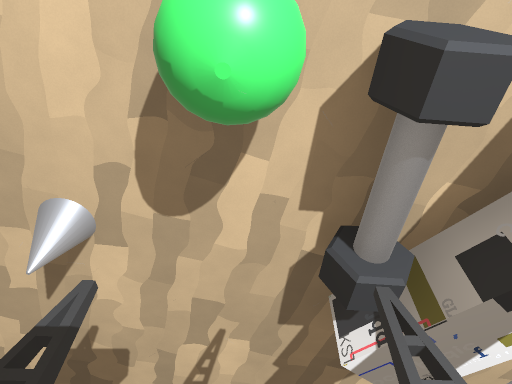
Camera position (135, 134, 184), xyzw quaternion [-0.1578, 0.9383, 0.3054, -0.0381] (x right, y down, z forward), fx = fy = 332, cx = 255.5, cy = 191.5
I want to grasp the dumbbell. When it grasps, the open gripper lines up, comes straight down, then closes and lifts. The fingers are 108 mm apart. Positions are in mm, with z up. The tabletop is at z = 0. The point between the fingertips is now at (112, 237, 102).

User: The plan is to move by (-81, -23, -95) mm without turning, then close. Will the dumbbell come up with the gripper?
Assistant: Yes.
